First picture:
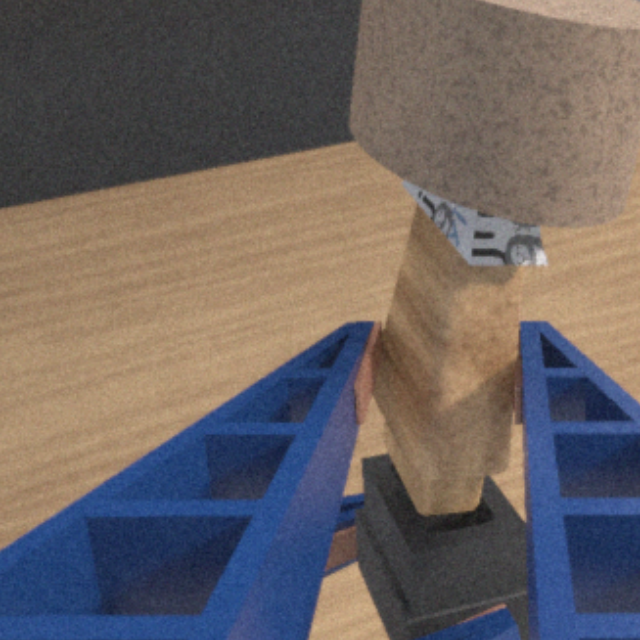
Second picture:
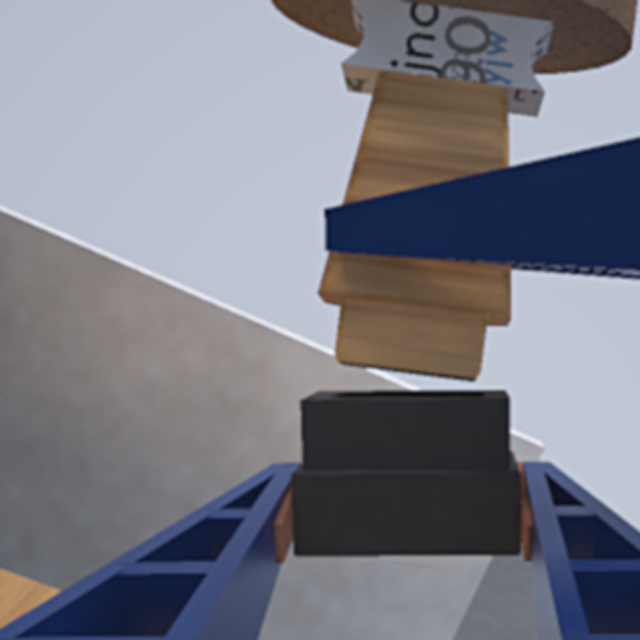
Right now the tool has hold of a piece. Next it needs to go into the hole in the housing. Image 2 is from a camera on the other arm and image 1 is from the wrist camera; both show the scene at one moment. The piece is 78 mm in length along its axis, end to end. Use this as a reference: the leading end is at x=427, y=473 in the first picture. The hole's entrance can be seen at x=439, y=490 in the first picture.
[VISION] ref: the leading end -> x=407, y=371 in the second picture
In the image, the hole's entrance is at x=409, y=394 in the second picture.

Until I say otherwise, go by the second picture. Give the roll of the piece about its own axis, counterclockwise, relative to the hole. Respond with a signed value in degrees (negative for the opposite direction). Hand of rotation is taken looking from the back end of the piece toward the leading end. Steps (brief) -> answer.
Across its leading end, its midline runs from x=339, y=362 to x=475, y=380
Matched to the hole, that would run from x=339, y=363 to x=475, y=380
So it's rolled about 1° counterclockwise
So: 1

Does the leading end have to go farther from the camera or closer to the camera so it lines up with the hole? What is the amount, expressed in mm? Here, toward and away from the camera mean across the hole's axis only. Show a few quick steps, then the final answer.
The second picture: leading end at x=407, y=371, hole at x=409, y=394
The first picture: leading end at x=427, y=473, hole at x=439, y=490
Let g be the gap along the axis, d the offset away from the second picture's camera, and s the offset to the right in the second picture
s ≈ -0.2 mm
In the second picture it looks 3.6 mm out along the axis: 1.0 g + 0.08 d = 3.6
In the first picture it looks -1.9 mm across the axis (right is positive): 0.94 d + 0.35 s = -1.9
Solving: g = 3.8 mm, d = -1.9 mm
So: 1.9 mm farther

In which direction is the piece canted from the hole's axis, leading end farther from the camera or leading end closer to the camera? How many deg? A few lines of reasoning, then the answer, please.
If it were straight, the piece would be seen about 87° from end-on
It's seen about 94° from end-on
Its back end leans 94 - 87 = 7° farther from the camera, so its leading end points closer to the camera
So: 7° closer

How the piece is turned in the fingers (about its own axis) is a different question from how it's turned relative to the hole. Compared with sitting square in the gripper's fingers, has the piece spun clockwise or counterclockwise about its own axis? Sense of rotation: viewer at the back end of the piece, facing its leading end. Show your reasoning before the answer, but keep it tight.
Across its leading end, its midline runs from x=339, y=362 to x=475, y=380
Square in the fingers, that would run from x=346, y=365 to x=471, y=377
So it's rolled about 22° counterclockwise
So: Counterclockwise

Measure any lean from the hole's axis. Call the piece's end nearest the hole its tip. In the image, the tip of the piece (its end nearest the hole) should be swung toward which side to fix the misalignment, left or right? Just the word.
right

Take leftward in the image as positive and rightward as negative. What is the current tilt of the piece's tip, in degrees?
8°

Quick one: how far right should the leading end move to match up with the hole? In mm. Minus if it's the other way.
0.2
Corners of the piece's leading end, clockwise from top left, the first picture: x=381, y=439, x=434, y=435, x=477, y=510, x=420, y=516
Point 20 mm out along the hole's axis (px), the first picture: x=436, y=381
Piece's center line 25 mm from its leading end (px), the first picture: x=450, y=339
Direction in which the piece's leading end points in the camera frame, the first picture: [-0.17, 0.89, 0.42]
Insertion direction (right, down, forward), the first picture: [0.00, 0.93, 0.36]
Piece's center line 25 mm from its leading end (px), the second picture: x=427, y=214
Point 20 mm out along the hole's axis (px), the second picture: x=407, y=267
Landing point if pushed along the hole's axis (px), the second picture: x=408, y=395
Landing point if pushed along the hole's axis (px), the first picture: x=428, y=492

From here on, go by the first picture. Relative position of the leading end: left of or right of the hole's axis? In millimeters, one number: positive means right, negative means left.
-1.9

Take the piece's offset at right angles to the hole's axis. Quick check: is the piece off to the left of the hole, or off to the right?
It's off to the left.
